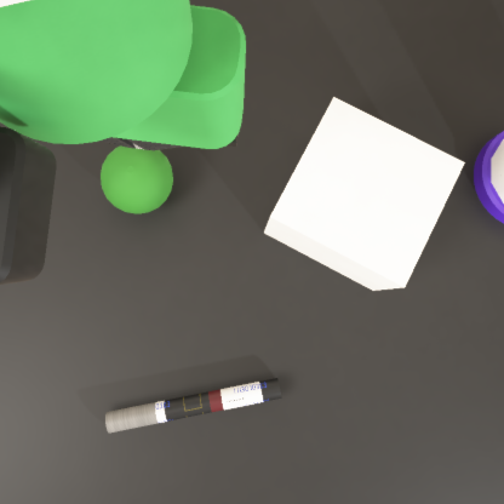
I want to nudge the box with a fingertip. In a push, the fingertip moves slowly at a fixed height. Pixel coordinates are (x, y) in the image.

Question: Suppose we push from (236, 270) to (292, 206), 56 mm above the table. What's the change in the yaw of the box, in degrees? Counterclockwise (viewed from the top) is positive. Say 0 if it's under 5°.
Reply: -13
